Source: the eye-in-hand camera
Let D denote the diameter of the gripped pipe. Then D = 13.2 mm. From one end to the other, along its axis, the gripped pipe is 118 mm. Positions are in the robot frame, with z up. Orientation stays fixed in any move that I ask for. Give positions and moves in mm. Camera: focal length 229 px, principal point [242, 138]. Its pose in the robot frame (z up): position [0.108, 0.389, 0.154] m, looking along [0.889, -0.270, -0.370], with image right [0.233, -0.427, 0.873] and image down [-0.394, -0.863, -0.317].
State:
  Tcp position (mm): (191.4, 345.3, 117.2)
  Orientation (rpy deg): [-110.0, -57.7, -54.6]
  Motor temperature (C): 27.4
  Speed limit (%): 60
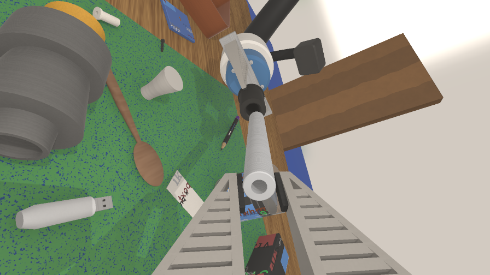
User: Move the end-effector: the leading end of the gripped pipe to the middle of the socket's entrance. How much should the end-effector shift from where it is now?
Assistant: (14.1, 5.5, -4.1)
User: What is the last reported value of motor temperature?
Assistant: 27.4 C
